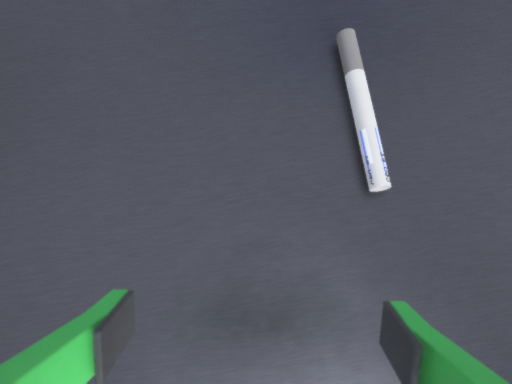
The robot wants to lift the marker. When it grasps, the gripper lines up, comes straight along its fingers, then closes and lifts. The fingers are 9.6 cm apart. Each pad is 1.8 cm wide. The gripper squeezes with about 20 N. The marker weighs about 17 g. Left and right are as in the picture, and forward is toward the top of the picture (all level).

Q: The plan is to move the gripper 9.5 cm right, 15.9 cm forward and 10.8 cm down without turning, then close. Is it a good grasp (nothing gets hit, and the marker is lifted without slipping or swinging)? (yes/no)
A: yes

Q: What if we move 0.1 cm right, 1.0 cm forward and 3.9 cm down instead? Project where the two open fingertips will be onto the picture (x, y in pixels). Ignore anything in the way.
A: (165, 286) and (354, 293)

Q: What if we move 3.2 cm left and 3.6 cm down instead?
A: (95, 306) and (289, 314)

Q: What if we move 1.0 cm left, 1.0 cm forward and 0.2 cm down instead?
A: (115, 285) and (352, 295)
